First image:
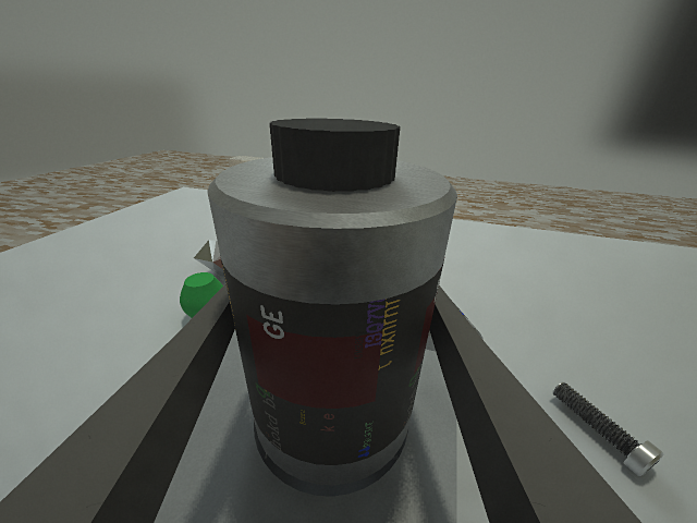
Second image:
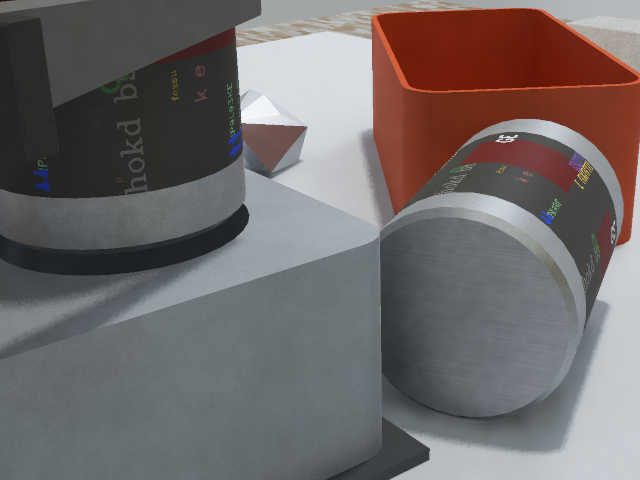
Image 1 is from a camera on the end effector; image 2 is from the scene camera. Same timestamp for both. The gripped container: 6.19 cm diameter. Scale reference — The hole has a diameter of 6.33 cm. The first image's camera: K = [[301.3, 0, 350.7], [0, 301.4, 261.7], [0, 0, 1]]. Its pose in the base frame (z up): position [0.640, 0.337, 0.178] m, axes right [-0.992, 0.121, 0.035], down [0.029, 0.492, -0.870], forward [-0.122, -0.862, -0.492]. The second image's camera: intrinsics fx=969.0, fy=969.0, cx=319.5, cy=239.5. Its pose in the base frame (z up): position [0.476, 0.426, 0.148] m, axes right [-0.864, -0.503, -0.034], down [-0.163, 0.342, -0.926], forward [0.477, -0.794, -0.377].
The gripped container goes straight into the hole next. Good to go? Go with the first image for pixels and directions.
Yes. It's lined up and straight, so push it straight in.
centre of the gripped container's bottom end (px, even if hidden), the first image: [333, 402]
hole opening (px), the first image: [332, 407]
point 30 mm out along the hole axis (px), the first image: [332, 356]
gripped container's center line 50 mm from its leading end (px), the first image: [334, 304]
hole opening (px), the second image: [122, 223]
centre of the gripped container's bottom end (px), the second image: [121, 208]
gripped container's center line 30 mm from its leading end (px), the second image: [106, 89]
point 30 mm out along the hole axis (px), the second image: [108, 105]
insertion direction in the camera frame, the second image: [0.03, 0.93, 0.38]
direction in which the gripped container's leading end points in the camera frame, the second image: [0.04, 0.93, 0.38]
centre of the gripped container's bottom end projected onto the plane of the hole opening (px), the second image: [123, 223]
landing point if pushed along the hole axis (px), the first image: [333, 408]
